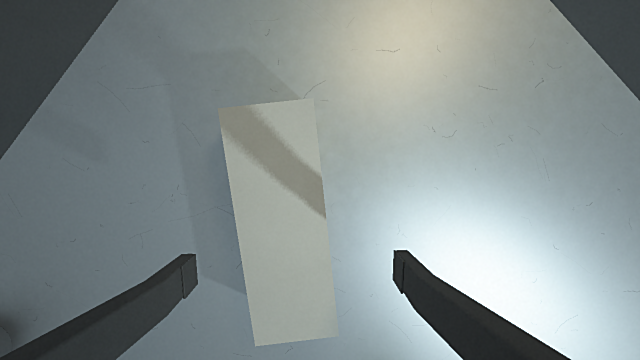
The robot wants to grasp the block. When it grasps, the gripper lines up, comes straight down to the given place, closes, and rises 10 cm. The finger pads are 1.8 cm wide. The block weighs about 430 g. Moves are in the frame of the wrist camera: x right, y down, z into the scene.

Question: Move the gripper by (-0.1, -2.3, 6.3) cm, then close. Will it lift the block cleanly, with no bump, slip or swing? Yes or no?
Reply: Yes
